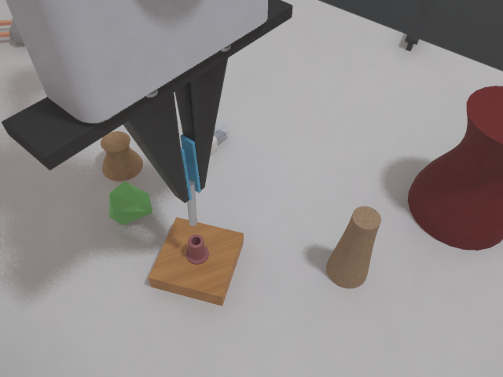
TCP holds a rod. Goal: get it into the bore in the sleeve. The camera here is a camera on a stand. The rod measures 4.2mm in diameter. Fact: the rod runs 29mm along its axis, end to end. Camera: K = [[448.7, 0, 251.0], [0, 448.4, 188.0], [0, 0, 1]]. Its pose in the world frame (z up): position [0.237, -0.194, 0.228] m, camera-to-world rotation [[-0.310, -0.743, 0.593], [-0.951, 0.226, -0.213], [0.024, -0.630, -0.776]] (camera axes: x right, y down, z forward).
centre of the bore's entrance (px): [195, 240]
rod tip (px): [193, 222]
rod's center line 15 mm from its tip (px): [191, 202]
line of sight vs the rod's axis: 40°
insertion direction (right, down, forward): [-0.02, 0.63, 0.78]
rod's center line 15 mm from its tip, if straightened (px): [190, 204]
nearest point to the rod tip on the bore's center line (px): [193, 223]
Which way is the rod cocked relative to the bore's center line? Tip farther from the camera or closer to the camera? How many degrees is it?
5° closer
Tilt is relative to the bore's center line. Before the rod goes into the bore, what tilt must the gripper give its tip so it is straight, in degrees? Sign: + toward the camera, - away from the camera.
-5°
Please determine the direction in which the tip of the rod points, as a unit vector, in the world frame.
[-0.08, 0.05, -1.00]
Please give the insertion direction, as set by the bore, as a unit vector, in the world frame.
[0.00, 0.00, -1.00]
